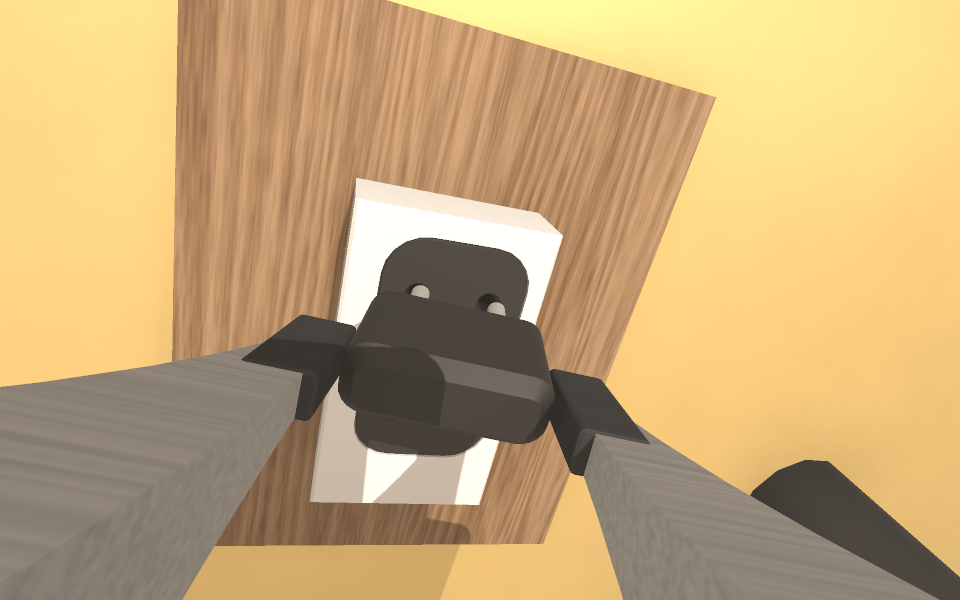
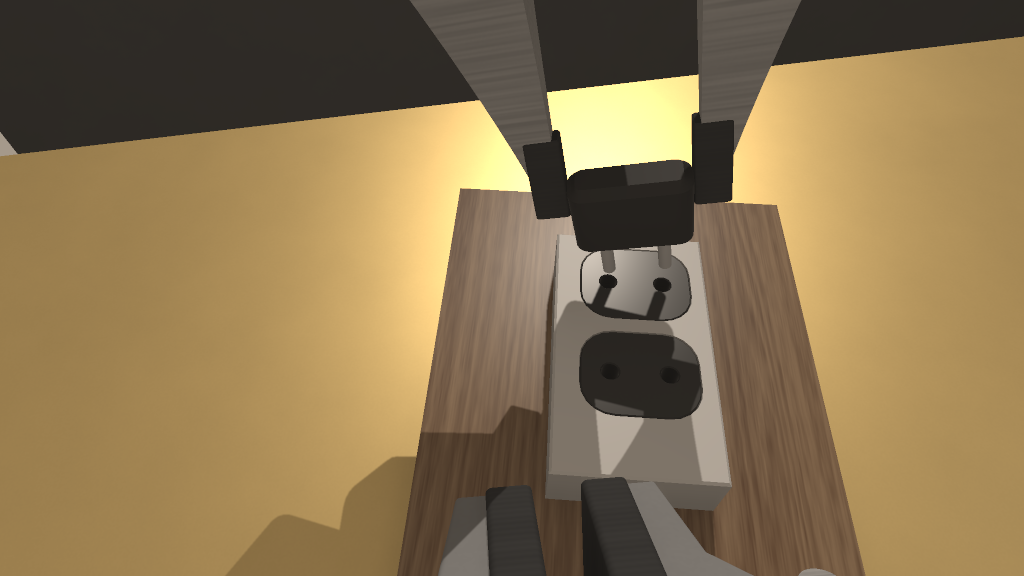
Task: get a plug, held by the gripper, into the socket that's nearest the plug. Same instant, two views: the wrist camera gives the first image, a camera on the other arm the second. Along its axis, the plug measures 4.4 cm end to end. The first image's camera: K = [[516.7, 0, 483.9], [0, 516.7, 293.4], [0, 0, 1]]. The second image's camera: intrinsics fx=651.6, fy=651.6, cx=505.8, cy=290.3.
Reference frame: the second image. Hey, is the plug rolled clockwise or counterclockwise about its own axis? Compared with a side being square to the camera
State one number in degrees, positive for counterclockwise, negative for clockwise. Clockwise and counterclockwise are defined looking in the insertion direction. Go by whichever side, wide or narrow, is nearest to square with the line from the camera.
-2

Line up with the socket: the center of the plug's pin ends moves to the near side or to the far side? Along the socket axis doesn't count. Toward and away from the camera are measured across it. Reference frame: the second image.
Near side

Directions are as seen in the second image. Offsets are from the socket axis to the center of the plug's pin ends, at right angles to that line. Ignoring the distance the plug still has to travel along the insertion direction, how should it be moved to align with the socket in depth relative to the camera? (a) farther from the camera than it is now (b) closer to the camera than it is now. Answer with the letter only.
b

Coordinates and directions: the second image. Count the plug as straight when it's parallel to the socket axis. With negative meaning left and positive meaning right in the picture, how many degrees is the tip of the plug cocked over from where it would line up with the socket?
12°

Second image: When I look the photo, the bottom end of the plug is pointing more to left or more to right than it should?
right
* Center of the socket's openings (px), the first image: (453, 299)
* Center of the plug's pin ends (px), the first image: (458, 301)
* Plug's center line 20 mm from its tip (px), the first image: (454, 338)
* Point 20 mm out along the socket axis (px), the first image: (467, 337)
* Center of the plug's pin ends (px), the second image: (637, 267)
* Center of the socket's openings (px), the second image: (635, 283)
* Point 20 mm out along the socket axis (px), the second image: (644, 246)
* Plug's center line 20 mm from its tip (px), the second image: (633, 228)
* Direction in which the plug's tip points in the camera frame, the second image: [0.22, 0.59, 0.78]
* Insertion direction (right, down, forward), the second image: [0.00, 0.60, 0.80]
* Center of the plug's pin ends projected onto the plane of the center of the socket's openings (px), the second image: (634, 277)
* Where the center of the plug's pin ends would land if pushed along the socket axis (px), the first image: (454, 291)

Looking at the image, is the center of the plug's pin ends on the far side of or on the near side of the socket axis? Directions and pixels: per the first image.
Near side

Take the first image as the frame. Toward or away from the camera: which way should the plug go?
Away from the camera

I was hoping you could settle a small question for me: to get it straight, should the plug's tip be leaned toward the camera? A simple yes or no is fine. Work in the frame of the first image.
Yes
